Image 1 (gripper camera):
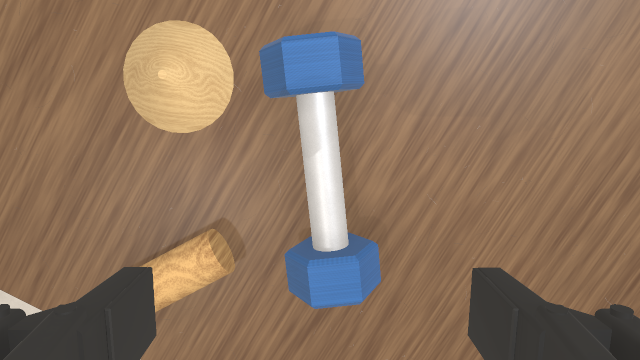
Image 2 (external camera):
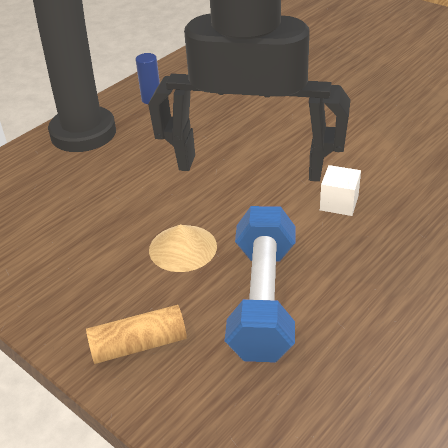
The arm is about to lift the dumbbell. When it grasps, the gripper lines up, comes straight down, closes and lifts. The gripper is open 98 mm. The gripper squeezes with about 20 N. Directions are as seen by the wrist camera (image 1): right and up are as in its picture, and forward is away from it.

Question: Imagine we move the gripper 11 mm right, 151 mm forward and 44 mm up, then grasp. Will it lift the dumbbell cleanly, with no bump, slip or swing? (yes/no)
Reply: yes

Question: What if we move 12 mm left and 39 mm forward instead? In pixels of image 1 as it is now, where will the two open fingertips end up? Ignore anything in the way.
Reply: (162, 273) and (405, 273)

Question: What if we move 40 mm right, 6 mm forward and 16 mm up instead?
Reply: (284, 246) and (584, 247)
